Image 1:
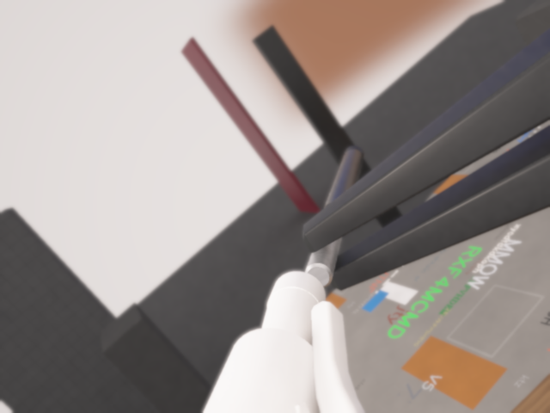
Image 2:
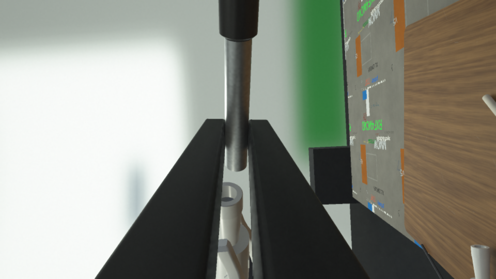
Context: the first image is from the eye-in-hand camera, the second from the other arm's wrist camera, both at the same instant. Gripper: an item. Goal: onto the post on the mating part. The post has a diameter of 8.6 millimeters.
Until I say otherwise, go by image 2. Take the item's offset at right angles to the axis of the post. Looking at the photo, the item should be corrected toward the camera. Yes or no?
Yes
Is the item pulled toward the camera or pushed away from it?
pushed
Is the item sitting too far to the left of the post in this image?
Yes
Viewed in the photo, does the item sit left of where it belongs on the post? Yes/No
Yes
